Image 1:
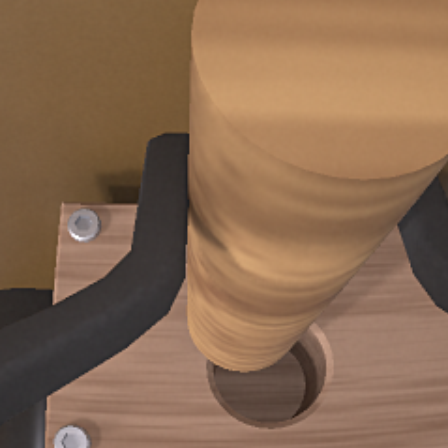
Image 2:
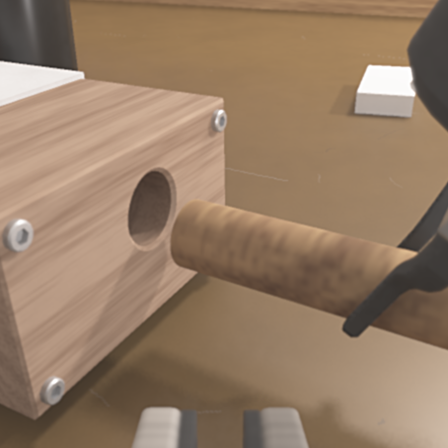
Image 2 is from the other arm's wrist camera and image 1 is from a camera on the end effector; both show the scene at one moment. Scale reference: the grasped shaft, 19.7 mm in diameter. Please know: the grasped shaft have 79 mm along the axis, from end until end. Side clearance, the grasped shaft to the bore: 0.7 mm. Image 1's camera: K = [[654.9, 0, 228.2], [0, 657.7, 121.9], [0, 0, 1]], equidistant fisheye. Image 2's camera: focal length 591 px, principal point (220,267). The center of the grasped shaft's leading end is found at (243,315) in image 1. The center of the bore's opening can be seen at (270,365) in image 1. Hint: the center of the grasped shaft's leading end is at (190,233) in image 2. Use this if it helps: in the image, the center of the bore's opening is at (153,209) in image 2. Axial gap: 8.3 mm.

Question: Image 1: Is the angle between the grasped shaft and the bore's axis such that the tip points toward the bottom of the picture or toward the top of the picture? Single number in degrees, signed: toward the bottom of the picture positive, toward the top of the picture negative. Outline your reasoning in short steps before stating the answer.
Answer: Tip at (243,315)
50 mm back along its center line: (284,210)
If it were straight, that would be at (265,209)
The difference has a component of 1.0 px toward the bottom of the picture
At about 9.05 px/mm, that's 1.0 / 9.05 = 0.1 mm
Its rear end leans asin(0.1 / 50) = 0° that way
Answer: 0
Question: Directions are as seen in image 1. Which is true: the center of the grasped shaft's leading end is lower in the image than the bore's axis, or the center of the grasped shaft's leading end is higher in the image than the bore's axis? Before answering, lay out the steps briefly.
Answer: Tip at (243,315), bore at (270,365)
Gap along the axis ≈ 8.3 mm
Pushed straight in, it lands at (241,325)
Its miss has a component of 40.6 px toward the top of the picture
Scale that way ≈ 5.27 px/mm
Offset = 40.6 / 5.27 = 7.7 mm
Answer: Higher
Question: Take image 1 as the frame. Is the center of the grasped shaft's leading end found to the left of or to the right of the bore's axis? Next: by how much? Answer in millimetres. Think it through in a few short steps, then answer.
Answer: Tip at (243,315), bore at (270,365)
Gap along the axis ≈ 8.3 mm
Pushed straight in, it lands at (241,325)
Its miss has a component of 28.3 px left
Scale that way ≈ 5.42 px/mm
Offset = 28.3 / 5.42 = 5.2 mm
Answer: Left, 5.2 mm
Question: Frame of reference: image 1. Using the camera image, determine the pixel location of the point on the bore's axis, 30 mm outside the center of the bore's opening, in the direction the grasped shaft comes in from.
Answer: (288,335)
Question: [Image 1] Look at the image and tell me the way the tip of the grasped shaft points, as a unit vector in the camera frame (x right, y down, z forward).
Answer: [-0.06, 0.49, 0.87]
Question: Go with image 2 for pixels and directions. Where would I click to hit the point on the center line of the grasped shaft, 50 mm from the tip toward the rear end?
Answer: (360,280)
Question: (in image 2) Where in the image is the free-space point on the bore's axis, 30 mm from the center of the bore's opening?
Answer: (251,233)
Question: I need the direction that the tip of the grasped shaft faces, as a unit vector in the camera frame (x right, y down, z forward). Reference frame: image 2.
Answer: [-0.85, -0.26, 0.45]
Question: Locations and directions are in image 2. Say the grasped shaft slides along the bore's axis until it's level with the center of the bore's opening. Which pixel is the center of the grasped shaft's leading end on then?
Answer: (165,227)
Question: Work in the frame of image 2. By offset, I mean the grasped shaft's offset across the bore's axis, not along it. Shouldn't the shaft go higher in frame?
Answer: Yes
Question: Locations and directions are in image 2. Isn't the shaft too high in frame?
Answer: No
